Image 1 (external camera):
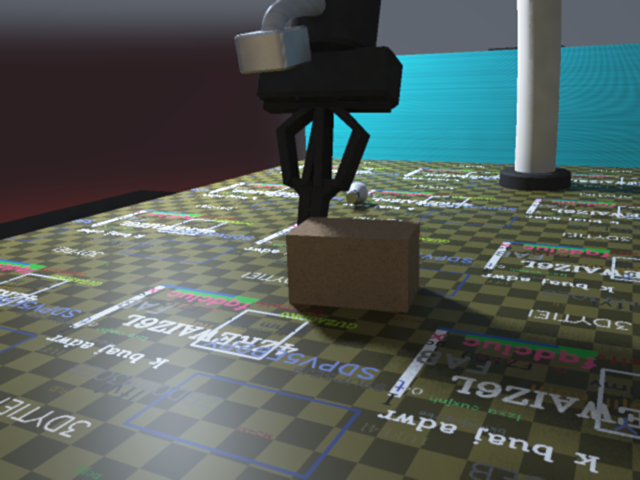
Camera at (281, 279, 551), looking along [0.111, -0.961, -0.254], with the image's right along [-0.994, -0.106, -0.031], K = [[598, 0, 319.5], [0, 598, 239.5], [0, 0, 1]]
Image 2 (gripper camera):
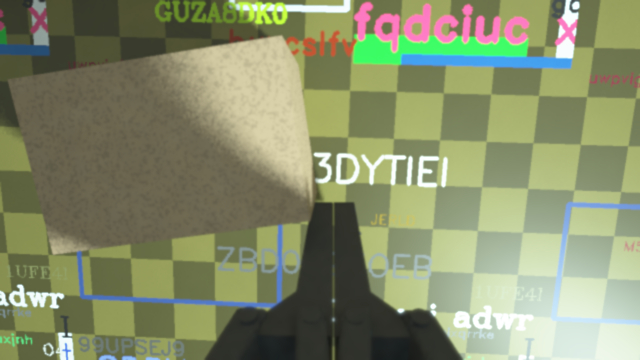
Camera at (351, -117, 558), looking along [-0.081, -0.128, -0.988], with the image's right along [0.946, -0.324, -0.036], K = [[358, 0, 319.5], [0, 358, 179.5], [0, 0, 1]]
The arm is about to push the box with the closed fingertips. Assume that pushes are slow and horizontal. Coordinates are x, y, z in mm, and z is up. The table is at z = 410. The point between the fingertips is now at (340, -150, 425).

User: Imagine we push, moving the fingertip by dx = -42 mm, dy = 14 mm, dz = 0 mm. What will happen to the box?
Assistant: It slides along with almost no turn.

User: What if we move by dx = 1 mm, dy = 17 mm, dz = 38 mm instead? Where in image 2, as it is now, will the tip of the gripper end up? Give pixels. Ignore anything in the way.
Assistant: (316, 194)

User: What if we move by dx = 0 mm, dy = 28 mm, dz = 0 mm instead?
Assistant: (308, 147)
